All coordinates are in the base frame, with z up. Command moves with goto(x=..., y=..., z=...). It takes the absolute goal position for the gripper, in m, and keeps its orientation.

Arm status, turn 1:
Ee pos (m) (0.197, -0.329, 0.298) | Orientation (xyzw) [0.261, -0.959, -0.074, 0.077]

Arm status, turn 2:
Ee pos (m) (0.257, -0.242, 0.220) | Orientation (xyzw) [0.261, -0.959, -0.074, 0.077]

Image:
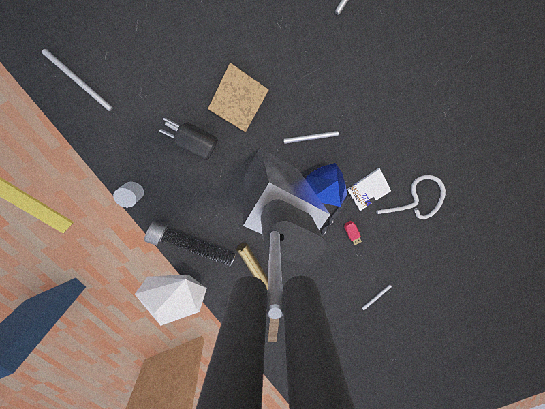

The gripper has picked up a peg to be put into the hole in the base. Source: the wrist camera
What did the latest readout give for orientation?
[0.261, -0.959, -0.074, 0.077]
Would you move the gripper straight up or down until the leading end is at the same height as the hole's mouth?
goto(x=0.257, y=-0.242, z=0.216)
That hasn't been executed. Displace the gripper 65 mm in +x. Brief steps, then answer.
Now at (0.257, -0.242, 0.220)
Move by (0.065, 0.000, 0.000)
x: 0.257 + 0.065 = 0.322
y: -0.242 + 0.000 = -0.242
z: 0.220 + 0.000 = 0.220
=> goto(x=0.322, y=-0.242, z=0.220)
